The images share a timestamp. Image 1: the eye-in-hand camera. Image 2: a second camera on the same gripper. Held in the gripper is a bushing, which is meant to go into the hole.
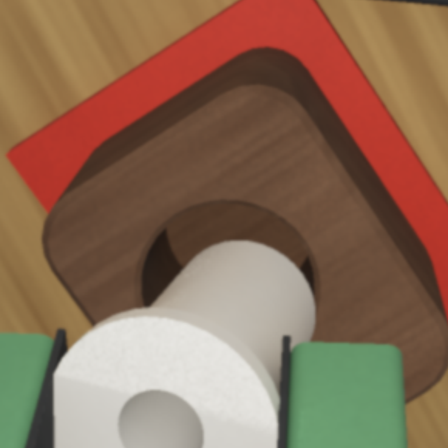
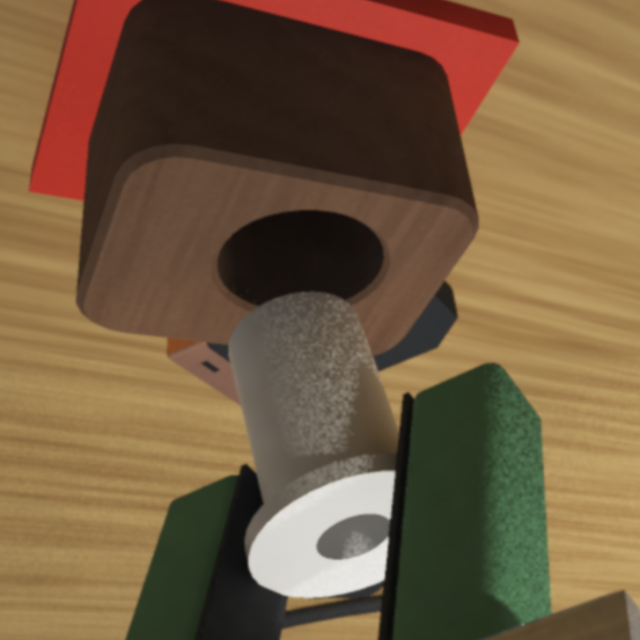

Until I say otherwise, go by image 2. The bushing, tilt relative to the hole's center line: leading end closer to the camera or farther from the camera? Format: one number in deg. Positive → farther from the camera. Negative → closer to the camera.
8

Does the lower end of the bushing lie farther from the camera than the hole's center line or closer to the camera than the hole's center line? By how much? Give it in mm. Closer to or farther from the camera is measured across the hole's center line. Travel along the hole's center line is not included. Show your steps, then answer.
Image 2: leading end at (295, 339), hole at (302, 267)
Image 1: leading end at (244, 309), hole at (227, 289)
Let g be the gap along the axis, d the offset away from image 2's camera, and s the offset to the right in image 2
s ≈ -1.4 mm
In image 2 it looks 8.0 mm out along the axis: 0.79 g + 0.61 d = 8.0
In image 1 it looks 1.7 mm out along the axis: 0.36 g - 0.85 d - 0.38 s = 1.7
Solving: g = 8.4 mm, d = 2.2 mm
=> 2.2 mm farther

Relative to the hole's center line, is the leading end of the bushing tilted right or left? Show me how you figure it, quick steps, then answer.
Leading end at (295, 339)
20 mm back along its center line: (338, 485)
If it were straight, that would be at (307, 504)
The difference has a component of 32.4 px right
At about 10.14 px/mm, that's 32.4 / 10.14 = 3.2 mm
Its back end leans asin(3.2 / 20) = 9° that way, so its leading end points left
=> Left

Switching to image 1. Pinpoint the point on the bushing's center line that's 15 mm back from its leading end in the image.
(201, 372)

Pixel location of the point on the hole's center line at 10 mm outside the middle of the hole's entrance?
(220, 324)

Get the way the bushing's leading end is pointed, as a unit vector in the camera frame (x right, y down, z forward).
[0.20, -0.23, 0.95]

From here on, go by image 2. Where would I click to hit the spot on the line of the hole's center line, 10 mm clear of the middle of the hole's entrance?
(308, 339)

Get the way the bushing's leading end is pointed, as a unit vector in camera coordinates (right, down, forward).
[-0.34, -0.66, 0.67]

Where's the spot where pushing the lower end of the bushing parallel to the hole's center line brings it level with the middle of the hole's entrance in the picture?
(291, 279)

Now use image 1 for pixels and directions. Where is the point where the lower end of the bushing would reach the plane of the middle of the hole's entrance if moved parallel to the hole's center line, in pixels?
(249, 280)

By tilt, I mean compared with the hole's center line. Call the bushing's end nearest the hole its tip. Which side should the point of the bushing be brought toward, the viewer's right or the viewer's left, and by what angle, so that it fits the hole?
The viewer's left, 12°

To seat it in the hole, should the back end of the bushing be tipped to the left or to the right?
right
